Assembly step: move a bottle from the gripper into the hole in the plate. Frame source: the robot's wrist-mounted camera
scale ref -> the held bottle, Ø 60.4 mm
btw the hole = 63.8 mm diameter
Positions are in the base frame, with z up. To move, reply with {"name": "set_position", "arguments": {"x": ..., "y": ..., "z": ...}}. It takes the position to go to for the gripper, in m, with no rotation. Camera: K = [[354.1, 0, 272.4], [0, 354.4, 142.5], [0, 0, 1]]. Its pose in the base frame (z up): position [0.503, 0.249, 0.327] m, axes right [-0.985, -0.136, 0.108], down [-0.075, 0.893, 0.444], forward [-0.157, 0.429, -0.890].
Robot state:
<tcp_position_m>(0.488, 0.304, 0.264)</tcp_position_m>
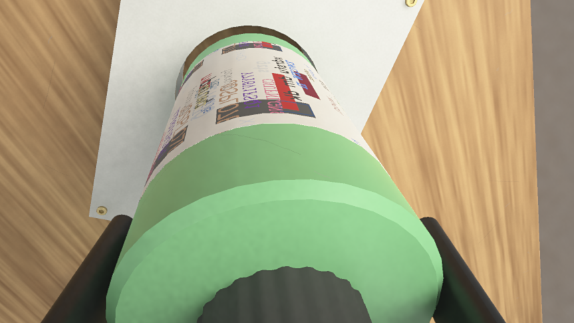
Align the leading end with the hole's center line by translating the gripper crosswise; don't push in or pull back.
{"name": "set_position", "arguments": {"x": 0.489, "y": 0.304, "z": 0.264}}
